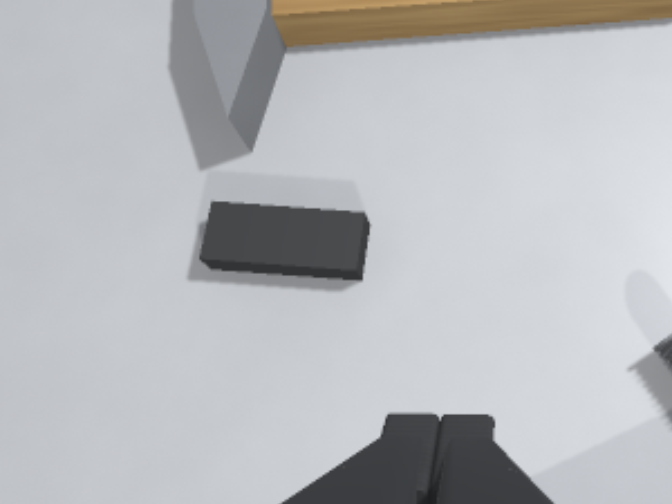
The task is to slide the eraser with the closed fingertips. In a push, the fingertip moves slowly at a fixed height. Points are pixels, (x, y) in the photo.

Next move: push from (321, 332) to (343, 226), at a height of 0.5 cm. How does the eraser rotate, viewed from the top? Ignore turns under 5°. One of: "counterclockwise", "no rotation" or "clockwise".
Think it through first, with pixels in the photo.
In the photo, it goes mostly up.
The center of mass is at (287, 241).
The push's line passes right of the center of mass.
Pushing up, right of the center of mass, turns it counterclockwise.
Answer: counterclockwise
